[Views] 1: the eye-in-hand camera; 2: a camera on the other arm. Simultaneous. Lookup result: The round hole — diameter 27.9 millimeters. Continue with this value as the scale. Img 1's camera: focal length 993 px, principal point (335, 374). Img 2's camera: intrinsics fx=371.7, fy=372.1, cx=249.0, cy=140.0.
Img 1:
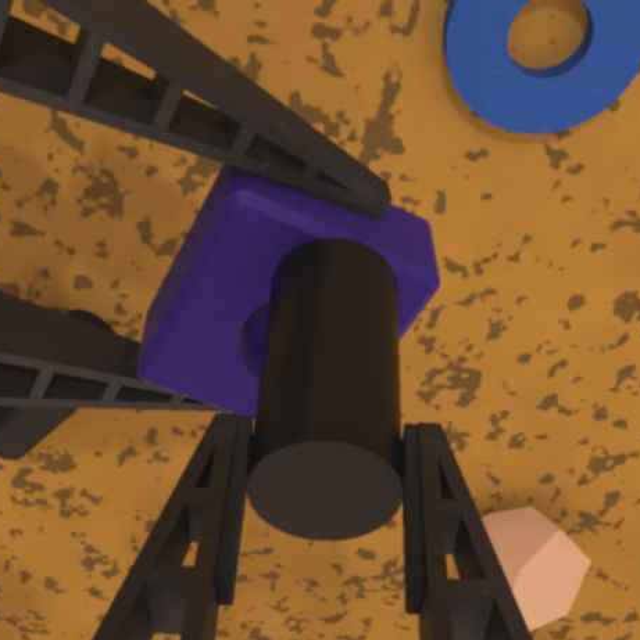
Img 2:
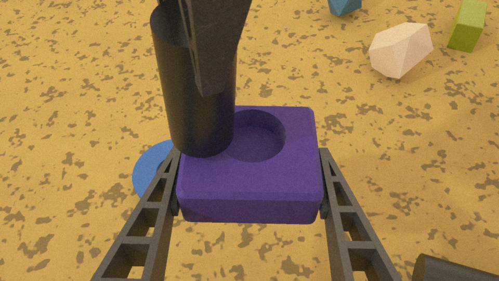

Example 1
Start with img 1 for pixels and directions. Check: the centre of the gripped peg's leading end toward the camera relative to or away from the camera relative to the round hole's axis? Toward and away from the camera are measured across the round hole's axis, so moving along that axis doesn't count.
toward

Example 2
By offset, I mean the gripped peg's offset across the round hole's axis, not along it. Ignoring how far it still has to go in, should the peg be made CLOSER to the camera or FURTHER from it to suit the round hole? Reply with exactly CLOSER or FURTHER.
FURTHER
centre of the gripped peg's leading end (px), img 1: (334, 289)
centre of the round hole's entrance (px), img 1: (304, 345)

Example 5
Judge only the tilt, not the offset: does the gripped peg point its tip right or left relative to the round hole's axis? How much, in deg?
right, 3 degrees

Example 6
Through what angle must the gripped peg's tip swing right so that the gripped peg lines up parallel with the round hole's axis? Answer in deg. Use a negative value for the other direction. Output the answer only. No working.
-3
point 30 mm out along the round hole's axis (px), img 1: (304, 448)
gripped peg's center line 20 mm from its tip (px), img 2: (200, 96)

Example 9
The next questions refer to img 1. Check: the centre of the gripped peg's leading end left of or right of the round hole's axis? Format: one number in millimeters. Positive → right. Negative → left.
+6

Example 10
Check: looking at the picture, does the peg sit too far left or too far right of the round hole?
Too far right
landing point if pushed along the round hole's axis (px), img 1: (334, 273)
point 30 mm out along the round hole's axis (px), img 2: (253, 78)

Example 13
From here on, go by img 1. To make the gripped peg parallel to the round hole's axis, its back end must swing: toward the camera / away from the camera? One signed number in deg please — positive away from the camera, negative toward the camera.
-2

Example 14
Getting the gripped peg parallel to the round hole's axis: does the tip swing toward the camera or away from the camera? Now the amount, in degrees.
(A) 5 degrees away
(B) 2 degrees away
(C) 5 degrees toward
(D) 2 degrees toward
B
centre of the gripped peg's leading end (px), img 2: (202, 131)
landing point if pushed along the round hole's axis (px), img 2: (203, 139)
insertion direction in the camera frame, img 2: [-0.01, 0.62, 0.78]
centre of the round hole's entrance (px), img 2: (252, 134)
